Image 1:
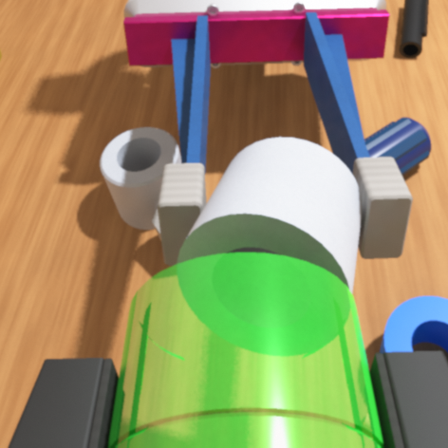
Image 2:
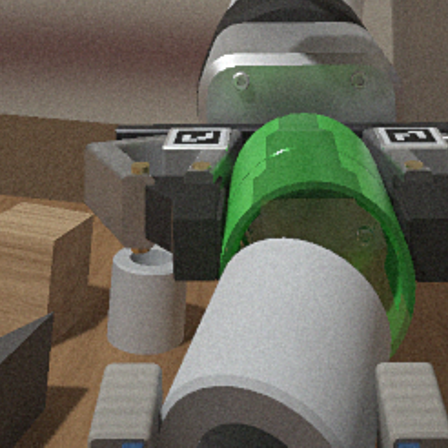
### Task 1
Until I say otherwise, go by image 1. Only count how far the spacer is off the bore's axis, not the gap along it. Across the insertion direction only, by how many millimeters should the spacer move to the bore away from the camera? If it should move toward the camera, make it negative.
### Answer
-3 mm
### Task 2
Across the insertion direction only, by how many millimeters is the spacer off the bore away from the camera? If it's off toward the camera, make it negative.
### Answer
+3 mm
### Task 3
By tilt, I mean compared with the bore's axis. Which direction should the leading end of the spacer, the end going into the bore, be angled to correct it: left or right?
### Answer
right
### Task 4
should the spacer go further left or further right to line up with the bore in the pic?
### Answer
further left
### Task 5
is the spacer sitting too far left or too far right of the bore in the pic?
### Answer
too far right
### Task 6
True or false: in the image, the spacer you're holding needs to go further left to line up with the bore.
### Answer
True
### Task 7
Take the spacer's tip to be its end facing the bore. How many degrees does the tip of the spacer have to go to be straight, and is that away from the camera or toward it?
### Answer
16.5°, away from the camera
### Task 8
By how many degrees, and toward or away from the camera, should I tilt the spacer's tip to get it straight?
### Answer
16.5 degrees, away from the camera.
